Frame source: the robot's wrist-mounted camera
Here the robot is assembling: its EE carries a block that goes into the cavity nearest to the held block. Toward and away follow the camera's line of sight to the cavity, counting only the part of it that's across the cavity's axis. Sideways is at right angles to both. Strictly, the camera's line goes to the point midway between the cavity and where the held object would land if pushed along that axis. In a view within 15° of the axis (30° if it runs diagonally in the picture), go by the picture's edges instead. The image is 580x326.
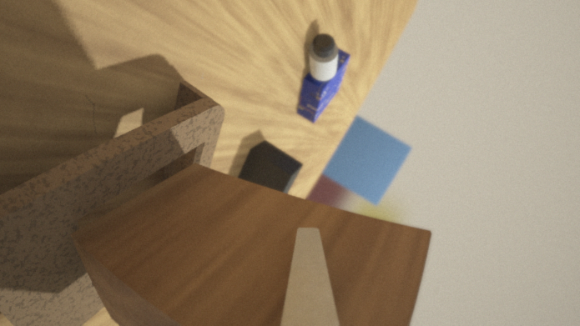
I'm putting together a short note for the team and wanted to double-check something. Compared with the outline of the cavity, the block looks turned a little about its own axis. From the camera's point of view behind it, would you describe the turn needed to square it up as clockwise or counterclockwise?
Counterclockwise
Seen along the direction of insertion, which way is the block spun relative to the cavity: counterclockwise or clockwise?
It's spun clockwise.
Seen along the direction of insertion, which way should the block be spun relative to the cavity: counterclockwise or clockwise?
It should be spun counterclockwise.
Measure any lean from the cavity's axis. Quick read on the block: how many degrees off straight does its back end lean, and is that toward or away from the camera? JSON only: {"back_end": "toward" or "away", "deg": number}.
{"back_end": "toward", "deg": 21}
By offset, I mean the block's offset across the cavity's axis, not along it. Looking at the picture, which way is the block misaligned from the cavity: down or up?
Down
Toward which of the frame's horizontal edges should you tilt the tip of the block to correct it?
Toward the top edge
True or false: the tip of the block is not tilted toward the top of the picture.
True
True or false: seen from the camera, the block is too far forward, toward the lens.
True
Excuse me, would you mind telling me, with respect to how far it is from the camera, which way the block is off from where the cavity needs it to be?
Too near the camera
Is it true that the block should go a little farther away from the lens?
Yes
